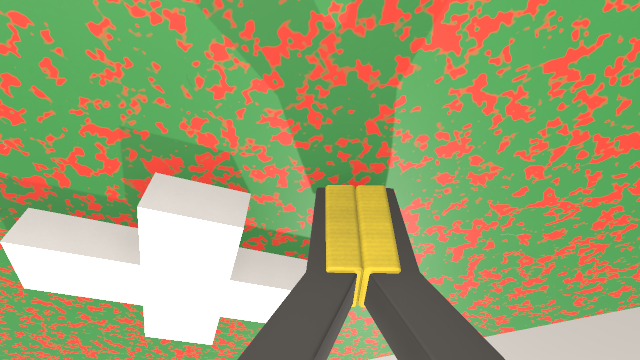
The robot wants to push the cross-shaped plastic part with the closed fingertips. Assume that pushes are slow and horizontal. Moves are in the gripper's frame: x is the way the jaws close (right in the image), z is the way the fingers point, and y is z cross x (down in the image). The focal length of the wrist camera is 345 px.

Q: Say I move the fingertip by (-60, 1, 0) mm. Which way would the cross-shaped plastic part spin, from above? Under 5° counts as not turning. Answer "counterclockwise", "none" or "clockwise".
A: counterclockwise

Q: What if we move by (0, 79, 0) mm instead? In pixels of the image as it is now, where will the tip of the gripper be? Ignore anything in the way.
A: (340, 323)

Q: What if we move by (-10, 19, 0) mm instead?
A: (319, 243)
